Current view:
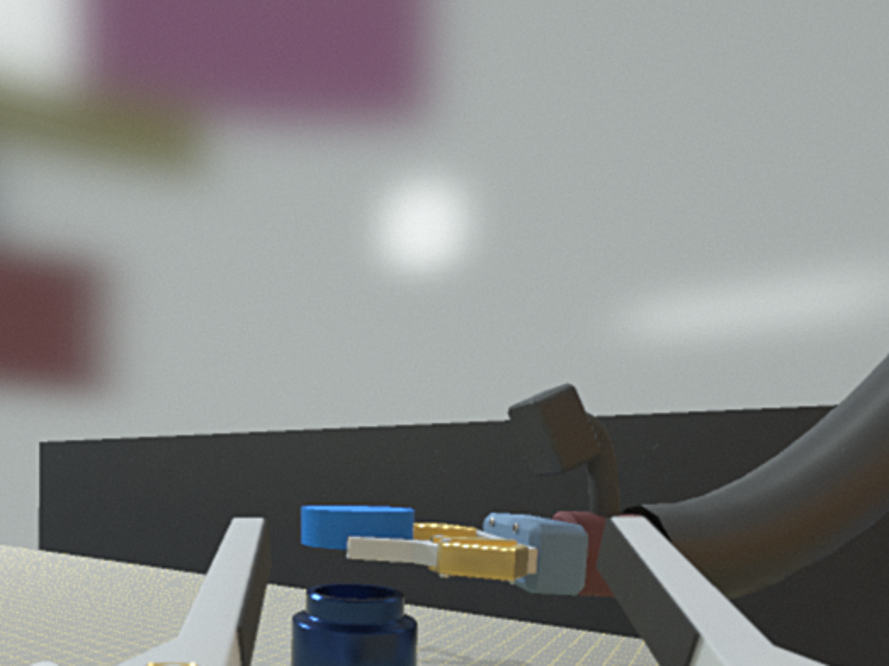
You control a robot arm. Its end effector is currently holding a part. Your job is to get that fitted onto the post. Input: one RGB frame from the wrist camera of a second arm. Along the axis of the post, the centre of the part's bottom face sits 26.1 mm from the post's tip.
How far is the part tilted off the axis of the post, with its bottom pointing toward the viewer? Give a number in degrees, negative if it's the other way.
0.0
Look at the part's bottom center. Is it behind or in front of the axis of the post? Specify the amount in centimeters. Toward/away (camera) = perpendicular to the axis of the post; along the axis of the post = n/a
Hard to tell from this view: probably between 0.8 cm in front and 1.3 cm behind. A closer look or another angle would help.
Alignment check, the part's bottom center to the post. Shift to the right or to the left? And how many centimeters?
0.1 cm left
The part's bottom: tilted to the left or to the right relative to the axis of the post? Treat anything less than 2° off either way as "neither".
neither
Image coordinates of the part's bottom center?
(356, 544)
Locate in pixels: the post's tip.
(354, 591)
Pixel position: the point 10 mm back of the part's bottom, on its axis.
(357, 525)
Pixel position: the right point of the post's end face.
(402, 593)
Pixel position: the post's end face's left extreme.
(307, 589)
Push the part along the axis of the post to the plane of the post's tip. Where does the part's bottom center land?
(355, 593)
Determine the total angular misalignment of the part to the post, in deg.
0.0
